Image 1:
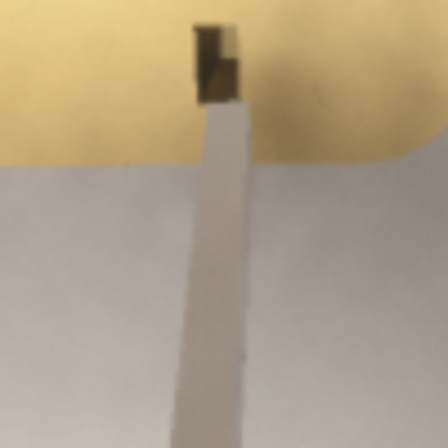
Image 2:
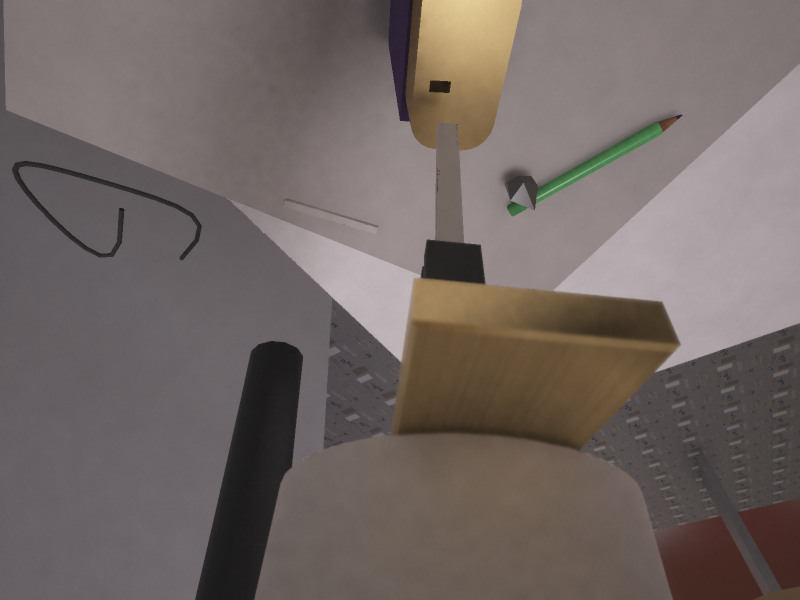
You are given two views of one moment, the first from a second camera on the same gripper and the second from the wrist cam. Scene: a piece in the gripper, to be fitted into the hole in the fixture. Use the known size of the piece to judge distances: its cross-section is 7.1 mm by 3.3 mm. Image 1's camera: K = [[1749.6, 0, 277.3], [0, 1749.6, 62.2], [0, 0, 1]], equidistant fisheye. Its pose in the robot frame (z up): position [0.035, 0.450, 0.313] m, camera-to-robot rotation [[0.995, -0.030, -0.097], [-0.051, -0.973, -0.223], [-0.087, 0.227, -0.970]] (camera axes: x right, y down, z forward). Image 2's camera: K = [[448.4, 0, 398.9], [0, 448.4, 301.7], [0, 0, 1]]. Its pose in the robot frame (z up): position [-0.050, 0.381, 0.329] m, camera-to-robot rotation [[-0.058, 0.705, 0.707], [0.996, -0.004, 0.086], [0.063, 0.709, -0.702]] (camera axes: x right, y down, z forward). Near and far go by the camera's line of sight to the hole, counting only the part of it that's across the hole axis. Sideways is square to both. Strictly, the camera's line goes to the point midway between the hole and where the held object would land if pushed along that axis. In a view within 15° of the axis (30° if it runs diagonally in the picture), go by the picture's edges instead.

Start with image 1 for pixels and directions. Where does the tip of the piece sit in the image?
(230, 141)

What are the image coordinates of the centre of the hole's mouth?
(217, 64)

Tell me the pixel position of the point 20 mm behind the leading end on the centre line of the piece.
(222, 247)

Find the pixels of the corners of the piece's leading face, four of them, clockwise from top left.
(208, 101), (249, 100), (252, 180), (212, 181)

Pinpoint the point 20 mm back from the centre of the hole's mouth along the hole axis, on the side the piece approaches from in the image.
(189, 118)

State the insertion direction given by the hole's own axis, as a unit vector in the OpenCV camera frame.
[0.09, -0.23, 0.97]

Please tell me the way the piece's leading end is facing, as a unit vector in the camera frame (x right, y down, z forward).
[0.00, -0.34, 0.94]

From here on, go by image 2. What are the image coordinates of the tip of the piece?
(446, 127)

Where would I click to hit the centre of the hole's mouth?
(440, 86)

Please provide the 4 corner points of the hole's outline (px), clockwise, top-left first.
(430, 80), (451, 81), (449, 93), (428, 91)

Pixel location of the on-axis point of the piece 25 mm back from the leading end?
(447, 167)

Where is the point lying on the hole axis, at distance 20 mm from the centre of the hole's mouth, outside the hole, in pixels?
(447, 107)

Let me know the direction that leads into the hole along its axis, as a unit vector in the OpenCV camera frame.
[-0.06, -0.71, 0.70]

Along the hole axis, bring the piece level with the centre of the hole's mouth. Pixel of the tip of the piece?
(437, 98)

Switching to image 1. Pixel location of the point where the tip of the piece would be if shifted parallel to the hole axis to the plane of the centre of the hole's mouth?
(261, 67)

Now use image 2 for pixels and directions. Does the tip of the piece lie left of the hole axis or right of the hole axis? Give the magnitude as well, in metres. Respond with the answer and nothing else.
0.0022 m left

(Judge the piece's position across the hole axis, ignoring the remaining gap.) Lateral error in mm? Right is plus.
-2.2 mm

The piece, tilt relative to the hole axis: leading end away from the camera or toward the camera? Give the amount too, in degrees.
1° toward

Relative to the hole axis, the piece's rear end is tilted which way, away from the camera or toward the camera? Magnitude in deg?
1° away

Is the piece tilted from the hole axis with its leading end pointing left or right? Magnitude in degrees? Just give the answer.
8° right

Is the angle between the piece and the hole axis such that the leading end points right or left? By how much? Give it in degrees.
8° right

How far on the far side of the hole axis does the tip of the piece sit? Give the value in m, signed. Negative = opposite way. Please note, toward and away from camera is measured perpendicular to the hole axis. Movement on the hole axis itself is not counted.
+0.0037

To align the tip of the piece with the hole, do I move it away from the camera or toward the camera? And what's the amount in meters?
0.0037 m toward
